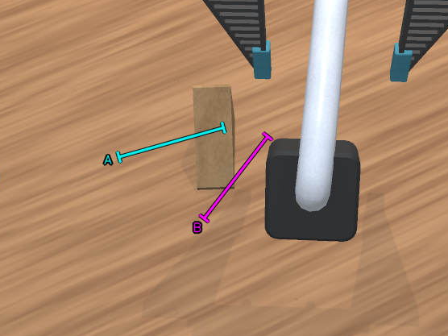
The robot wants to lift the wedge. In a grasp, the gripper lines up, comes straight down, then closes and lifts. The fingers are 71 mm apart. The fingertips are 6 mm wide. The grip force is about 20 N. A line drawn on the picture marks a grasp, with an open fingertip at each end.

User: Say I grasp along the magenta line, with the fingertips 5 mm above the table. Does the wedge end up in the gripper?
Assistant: No.
